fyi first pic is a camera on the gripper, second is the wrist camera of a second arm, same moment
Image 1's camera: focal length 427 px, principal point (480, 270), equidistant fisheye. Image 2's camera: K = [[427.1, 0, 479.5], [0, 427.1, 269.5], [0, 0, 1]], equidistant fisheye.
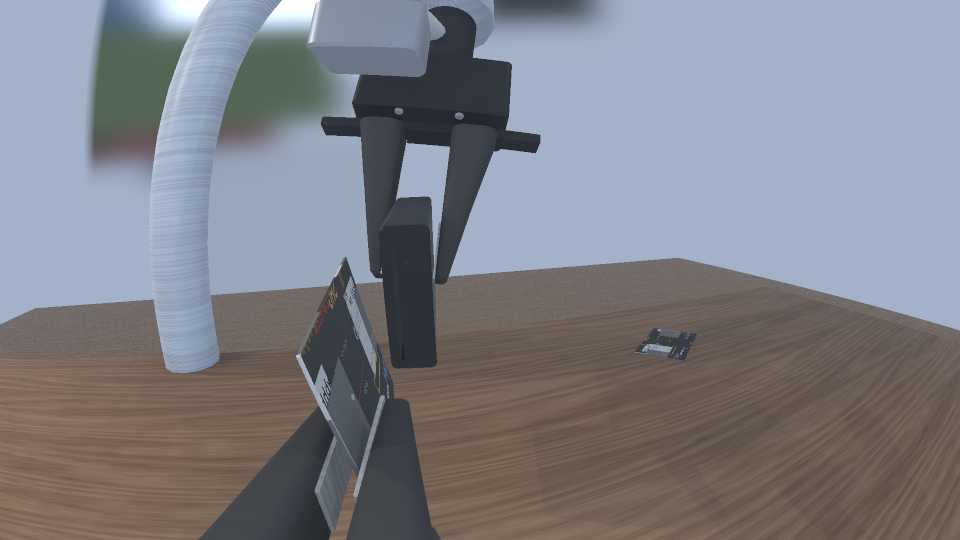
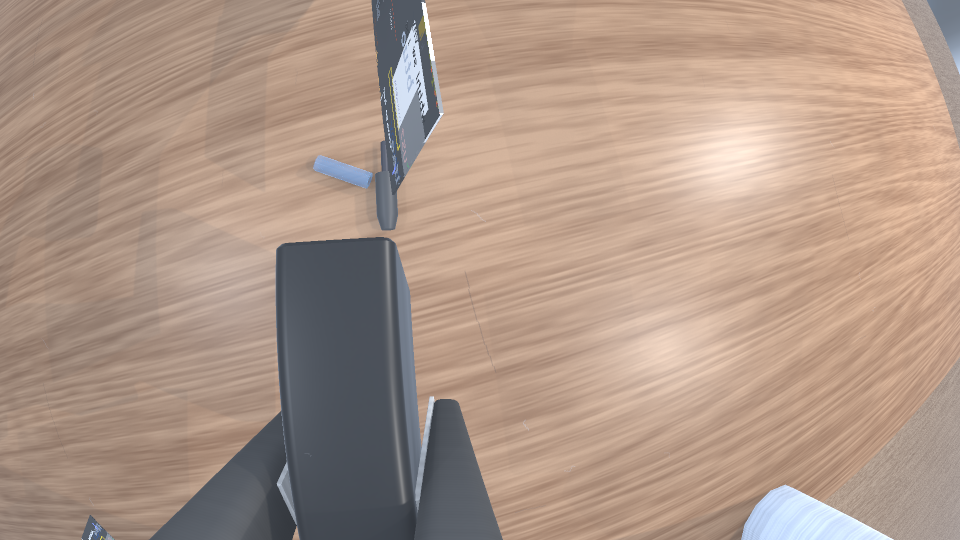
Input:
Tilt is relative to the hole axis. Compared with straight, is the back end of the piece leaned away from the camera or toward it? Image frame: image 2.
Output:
Toward the camera
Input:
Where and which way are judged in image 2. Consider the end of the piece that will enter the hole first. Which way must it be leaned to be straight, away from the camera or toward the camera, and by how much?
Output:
Toward the camera, 4°
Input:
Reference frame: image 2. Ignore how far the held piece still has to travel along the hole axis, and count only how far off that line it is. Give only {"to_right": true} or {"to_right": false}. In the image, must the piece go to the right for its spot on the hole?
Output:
{"to_right": false}
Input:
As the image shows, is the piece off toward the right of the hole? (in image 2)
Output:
Yes
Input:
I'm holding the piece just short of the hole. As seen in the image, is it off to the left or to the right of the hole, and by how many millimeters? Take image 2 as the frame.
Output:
To the right, 8.4 mm
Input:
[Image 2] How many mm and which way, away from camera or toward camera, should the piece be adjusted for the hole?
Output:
4.9 mm away from the camera.
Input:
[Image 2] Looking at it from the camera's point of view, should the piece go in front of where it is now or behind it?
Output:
behind
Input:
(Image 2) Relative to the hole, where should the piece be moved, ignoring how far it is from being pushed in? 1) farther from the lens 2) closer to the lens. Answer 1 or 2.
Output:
1
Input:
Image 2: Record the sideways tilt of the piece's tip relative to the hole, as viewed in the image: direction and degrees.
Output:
Right, 6°
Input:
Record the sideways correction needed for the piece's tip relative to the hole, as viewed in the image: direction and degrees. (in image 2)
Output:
Left, 6°
